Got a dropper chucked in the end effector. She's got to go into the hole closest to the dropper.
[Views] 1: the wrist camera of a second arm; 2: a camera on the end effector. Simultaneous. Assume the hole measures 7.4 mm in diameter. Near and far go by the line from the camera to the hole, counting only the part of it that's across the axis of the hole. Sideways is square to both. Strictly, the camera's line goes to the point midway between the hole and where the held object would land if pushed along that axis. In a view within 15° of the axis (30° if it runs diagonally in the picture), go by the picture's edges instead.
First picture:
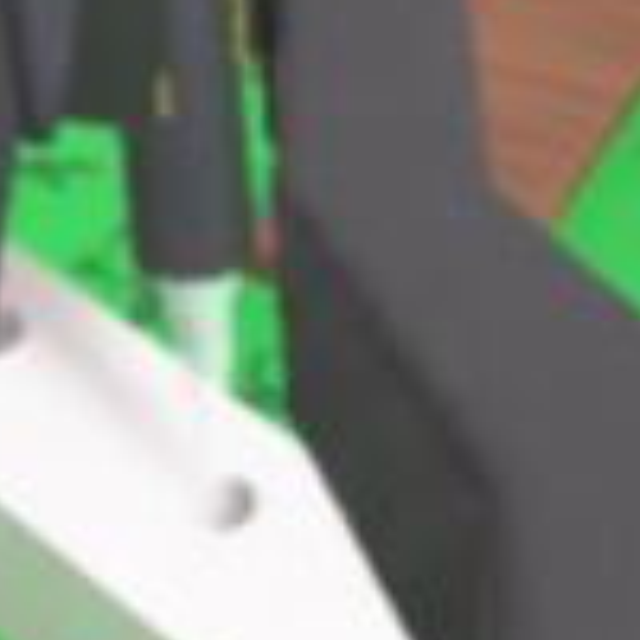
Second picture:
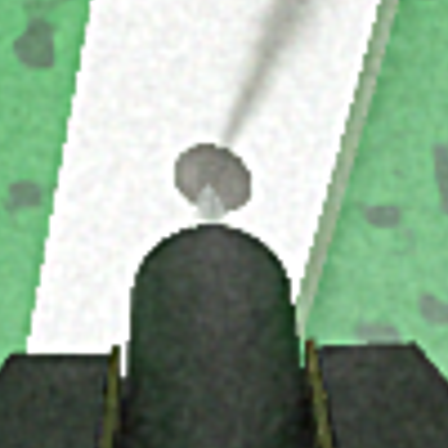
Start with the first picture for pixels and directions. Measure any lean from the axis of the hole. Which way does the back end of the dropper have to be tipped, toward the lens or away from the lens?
Toward the lens

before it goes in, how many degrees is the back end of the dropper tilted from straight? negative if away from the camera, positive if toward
-22°

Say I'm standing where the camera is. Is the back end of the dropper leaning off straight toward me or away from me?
Away

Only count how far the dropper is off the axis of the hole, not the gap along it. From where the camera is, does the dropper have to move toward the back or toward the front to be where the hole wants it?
front
